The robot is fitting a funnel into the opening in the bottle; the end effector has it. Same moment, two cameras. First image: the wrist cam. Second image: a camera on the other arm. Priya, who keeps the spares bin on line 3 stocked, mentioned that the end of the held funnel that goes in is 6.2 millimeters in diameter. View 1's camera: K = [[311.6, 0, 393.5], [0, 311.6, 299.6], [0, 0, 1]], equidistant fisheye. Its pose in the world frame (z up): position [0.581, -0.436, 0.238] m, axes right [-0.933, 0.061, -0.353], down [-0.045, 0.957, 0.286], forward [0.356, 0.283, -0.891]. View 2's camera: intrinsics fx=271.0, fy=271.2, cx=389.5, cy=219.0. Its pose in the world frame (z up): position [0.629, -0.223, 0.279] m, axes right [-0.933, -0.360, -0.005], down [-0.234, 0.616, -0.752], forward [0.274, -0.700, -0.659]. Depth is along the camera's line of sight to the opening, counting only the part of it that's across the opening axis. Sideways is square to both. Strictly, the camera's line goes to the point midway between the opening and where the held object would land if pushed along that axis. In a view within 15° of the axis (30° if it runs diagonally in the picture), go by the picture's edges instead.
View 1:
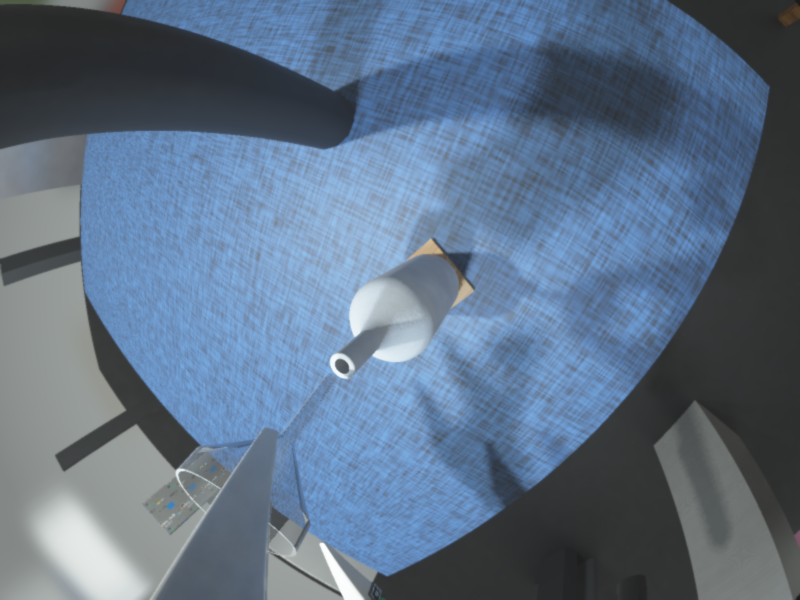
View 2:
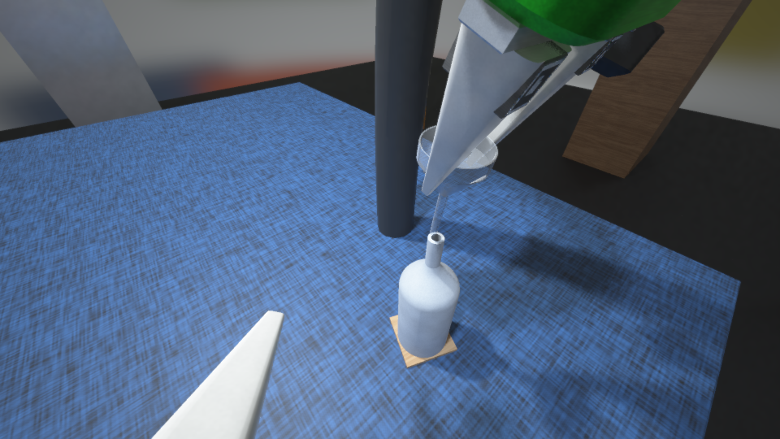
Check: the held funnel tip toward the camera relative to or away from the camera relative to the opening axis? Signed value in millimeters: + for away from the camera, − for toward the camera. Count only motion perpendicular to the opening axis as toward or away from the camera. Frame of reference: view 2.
-2.3

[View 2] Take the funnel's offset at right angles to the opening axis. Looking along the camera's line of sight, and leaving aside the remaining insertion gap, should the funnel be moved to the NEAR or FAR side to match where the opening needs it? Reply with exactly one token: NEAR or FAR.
FAR

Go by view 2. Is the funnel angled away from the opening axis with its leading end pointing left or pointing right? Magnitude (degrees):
Left, 5°

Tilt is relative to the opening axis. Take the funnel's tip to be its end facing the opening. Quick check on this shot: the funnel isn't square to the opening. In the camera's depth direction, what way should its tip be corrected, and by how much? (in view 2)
Toward the camera, 6°

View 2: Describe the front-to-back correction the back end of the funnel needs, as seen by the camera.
Leaning away from the camera
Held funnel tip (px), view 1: (330, 377)
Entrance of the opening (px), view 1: (341, 366)
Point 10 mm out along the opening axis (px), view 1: (330, 377)
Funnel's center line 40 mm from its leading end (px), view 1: (285, 441)
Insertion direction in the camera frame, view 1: [0.35, -0.29, 0.89]
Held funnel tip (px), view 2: (433, 232)
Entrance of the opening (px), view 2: (436, 237)
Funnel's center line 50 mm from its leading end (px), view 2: (447, 180)
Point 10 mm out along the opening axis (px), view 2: (437, 227)
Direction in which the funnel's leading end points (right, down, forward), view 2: [-0.06, 0.66, 0.75]
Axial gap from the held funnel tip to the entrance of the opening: 6.6 mm
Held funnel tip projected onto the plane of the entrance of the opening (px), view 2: (432, 239)
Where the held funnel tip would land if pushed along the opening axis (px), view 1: (338, 370)
